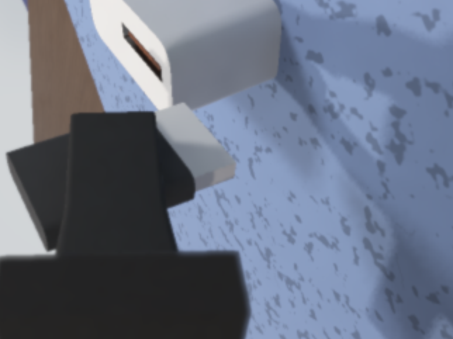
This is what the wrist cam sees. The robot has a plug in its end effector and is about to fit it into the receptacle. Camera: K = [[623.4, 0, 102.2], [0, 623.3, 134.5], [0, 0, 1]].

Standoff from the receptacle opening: 0.4 mm
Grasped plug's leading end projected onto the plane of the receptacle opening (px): (210, 137)
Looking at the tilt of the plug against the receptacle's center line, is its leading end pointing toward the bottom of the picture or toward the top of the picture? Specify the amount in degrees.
4.1 degrees down
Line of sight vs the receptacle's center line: 71.9 degrees
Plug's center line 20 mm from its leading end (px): (133, 163)
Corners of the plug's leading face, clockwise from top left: (184, 101), (237, 162), (234, 178), (183, 117)
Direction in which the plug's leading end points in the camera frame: [0.92, -0.29, 0.28]
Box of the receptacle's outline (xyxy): [121, 20, 162, 83]
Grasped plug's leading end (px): (208, 138)
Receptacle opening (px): (141, 51)
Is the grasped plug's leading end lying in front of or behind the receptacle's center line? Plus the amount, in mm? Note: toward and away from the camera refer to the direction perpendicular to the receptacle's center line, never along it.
25.0 mm in front
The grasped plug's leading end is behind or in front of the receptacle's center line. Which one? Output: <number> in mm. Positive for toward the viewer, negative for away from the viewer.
25.0
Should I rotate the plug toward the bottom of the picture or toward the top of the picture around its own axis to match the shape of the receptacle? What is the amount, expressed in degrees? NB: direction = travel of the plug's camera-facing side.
0.3 degrees down
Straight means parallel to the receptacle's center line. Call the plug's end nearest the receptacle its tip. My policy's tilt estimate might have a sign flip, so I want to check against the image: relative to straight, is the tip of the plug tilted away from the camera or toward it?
The tip is tilted away from the camera.
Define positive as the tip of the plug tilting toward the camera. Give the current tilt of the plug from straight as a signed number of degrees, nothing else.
-4.0
